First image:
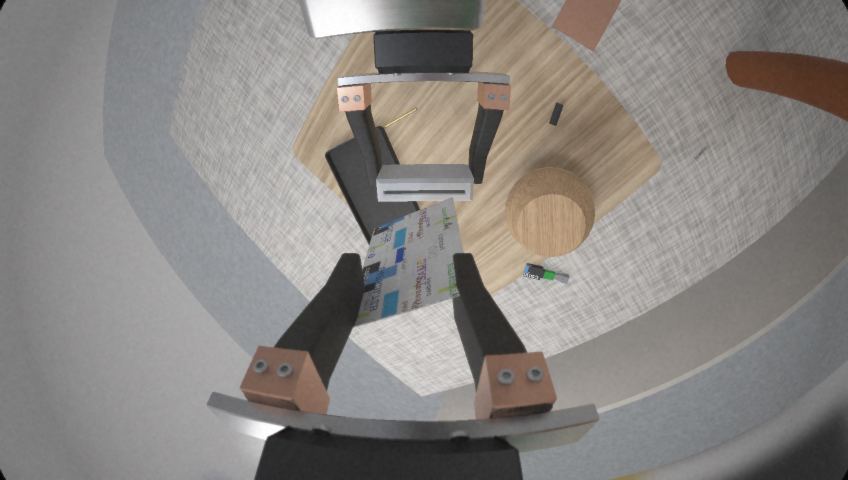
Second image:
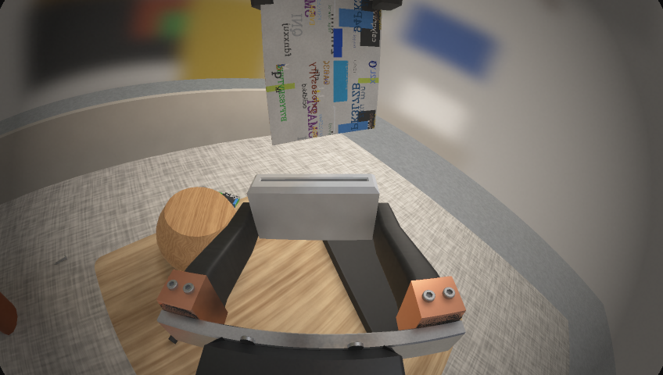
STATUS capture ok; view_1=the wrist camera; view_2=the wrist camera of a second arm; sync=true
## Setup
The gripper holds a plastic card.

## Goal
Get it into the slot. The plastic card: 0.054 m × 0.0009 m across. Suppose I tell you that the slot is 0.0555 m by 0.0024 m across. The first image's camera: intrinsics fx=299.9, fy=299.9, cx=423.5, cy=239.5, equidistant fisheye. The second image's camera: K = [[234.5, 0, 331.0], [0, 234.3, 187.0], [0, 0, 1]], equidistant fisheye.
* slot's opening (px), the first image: (424, 192)
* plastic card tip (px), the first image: (412, 213)
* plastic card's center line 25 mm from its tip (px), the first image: (410, 233)
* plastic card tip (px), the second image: (327, 135)
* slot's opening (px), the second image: (313, 179)
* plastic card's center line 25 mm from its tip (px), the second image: (327, 84)
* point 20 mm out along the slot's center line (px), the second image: (311, 143)
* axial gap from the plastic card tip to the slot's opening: 0.022 m
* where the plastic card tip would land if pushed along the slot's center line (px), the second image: (327, 173)
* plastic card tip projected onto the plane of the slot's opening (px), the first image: (413, 199)
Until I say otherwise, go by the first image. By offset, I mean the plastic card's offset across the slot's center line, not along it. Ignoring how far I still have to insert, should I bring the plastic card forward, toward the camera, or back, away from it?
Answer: I should bring it forward.
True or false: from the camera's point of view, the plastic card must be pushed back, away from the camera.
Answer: False
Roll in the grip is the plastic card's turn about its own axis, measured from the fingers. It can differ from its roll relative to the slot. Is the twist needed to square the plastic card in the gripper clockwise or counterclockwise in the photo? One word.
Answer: clockwise
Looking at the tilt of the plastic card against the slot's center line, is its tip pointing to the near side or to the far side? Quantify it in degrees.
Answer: 0°
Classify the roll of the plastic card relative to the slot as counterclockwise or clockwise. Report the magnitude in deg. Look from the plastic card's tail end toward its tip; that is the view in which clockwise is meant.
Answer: 23° counterclockwise
